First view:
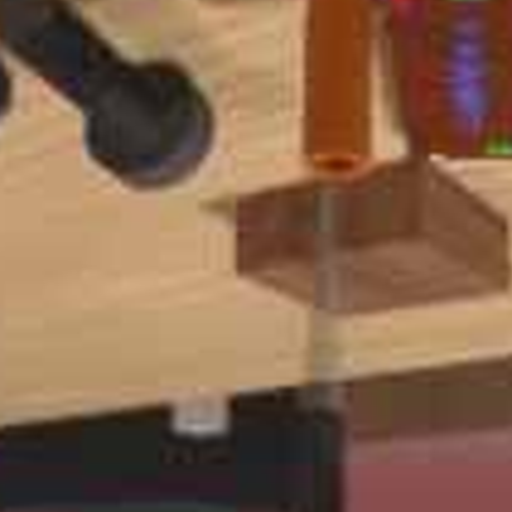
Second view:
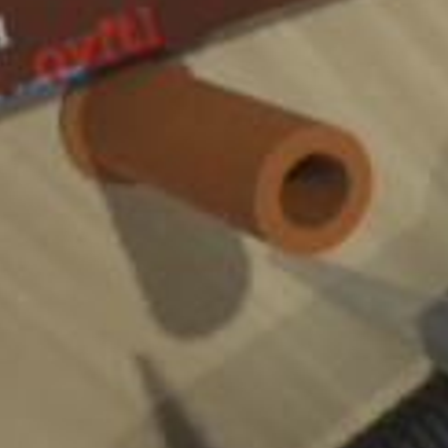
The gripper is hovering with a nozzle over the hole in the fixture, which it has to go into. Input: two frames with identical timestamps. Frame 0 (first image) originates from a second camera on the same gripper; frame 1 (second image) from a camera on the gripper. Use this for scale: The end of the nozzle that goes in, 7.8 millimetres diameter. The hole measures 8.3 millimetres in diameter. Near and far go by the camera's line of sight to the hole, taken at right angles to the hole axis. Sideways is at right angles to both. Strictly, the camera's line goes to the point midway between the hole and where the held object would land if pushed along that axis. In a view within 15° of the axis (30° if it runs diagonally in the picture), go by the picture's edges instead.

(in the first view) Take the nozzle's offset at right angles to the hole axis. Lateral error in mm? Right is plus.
-2.0 mm
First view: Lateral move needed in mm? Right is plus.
2.0 mm
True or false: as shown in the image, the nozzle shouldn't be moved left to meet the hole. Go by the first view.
True
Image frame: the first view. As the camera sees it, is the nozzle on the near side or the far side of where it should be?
the near side
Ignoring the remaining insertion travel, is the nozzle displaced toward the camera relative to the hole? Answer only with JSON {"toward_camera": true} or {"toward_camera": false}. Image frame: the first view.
{"toward_camera": true}
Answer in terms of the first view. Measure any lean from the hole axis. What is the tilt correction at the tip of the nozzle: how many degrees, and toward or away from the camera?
2.5° away from the camera
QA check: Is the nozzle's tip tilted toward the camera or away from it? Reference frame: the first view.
The tip is tilted 2.5° toward the camera.
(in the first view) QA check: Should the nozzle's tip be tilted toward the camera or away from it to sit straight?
The tip should be tilted 2.5° away from the camera.
